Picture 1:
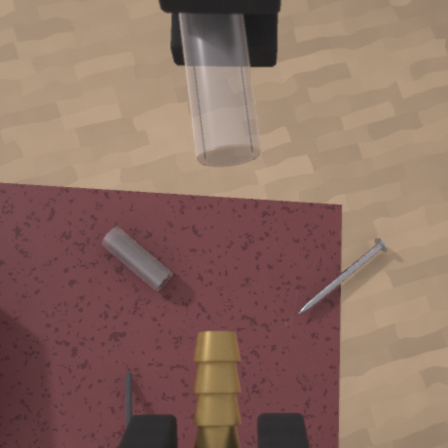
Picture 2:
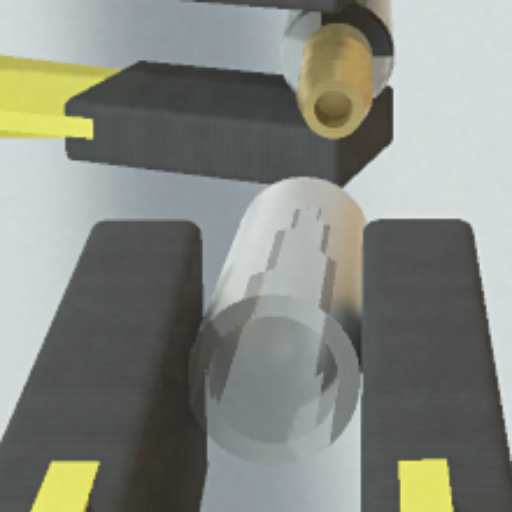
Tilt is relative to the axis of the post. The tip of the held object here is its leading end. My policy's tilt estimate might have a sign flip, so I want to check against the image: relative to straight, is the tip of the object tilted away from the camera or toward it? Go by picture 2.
The tip is tilted away from the camera.
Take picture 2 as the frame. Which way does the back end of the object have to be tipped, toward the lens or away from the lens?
Away from the lens
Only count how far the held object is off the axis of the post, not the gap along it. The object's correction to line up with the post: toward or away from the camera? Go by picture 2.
Toward
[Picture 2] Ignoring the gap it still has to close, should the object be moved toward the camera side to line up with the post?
Yes
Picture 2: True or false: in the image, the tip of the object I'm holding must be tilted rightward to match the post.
False
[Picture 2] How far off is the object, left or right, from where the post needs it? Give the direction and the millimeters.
2.0 mm left
